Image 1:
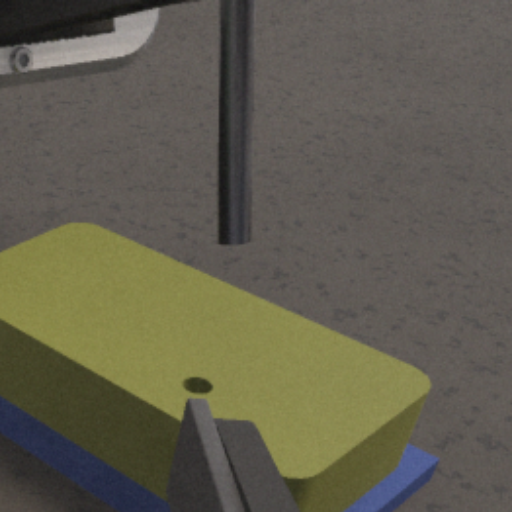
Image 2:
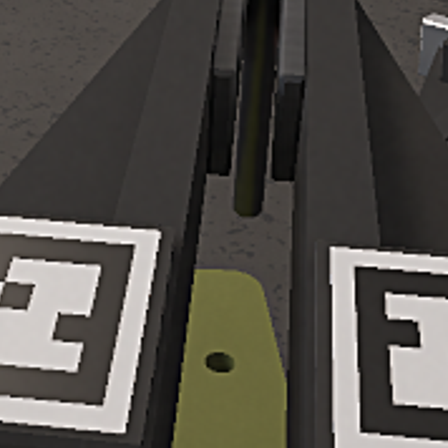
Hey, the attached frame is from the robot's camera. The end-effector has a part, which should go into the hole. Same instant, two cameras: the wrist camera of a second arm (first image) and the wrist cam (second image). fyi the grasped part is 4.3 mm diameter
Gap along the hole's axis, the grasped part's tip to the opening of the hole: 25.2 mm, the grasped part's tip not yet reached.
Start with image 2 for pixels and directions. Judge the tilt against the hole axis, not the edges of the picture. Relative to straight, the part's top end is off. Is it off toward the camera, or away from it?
toward
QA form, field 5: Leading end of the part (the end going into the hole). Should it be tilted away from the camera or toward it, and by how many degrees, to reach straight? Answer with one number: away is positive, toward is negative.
-18°
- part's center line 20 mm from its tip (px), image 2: (256, 99)
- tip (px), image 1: (234, 241)
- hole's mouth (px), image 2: (219, 362)
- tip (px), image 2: (247, 206)
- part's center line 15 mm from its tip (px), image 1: (235, 126)
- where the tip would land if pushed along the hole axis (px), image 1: (199, 392)
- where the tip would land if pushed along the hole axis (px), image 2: (227, 356)
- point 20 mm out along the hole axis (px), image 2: (235, 244)
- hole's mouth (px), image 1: (197, 385)
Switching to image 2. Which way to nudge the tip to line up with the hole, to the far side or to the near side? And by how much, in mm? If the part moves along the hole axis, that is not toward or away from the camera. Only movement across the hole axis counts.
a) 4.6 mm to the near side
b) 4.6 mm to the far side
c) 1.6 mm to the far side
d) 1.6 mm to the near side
d
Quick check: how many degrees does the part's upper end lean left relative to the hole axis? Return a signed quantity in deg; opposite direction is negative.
2
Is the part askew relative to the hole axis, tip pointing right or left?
right
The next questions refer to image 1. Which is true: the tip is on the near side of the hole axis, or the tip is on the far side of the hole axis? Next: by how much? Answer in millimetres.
1.8 mm to the near side
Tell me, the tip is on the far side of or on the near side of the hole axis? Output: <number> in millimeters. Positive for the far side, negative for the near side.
-1.8
